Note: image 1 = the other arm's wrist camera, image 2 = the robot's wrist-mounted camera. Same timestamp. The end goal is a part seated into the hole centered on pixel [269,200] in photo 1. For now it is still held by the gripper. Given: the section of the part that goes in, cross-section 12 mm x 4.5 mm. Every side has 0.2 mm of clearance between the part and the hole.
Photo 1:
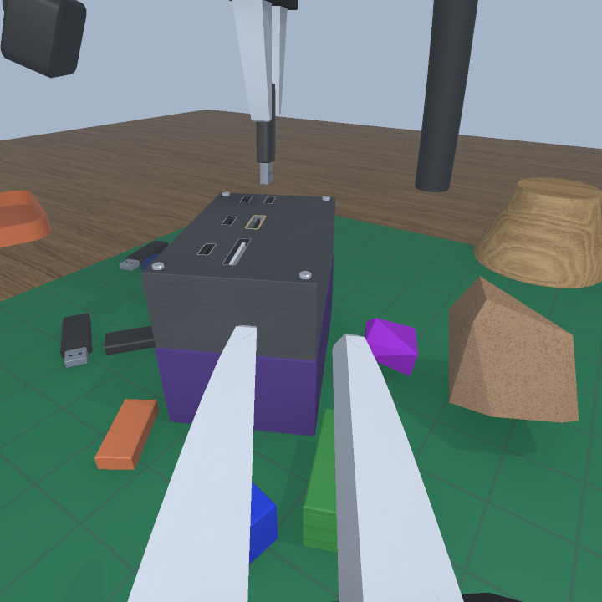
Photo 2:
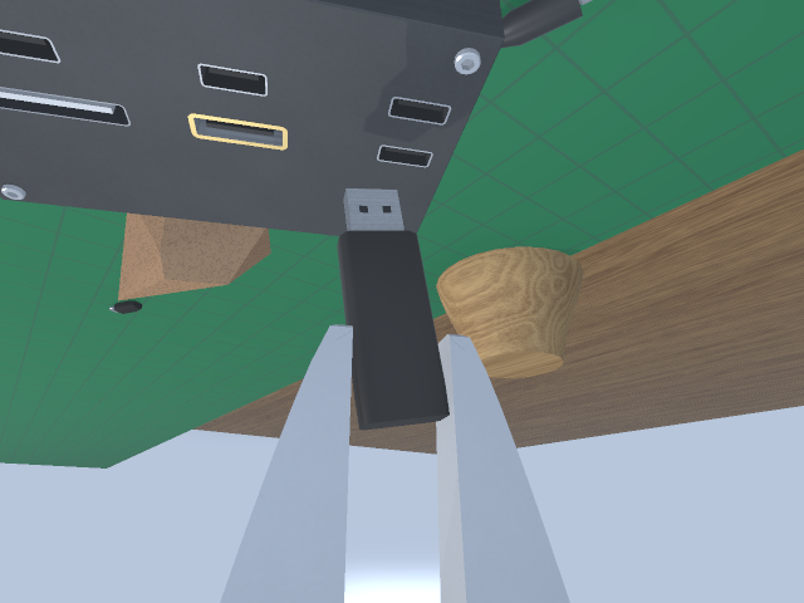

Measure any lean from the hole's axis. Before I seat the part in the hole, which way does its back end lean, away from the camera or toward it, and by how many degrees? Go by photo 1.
Away from the camera, by 8.3 degrees.
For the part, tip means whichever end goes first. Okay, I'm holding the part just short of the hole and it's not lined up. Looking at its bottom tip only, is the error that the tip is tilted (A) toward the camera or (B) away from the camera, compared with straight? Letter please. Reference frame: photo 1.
A
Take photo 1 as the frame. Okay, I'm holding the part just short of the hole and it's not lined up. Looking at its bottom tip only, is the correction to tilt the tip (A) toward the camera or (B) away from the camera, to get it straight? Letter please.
B
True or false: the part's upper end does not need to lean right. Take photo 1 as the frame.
true
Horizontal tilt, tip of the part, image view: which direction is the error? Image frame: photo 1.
Left
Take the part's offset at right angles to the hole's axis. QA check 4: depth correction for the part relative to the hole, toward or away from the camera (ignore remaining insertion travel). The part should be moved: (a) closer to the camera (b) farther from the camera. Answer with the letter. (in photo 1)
b
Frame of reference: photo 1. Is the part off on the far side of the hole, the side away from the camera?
No
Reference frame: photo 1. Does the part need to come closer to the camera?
No.
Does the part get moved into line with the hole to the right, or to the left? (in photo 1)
right
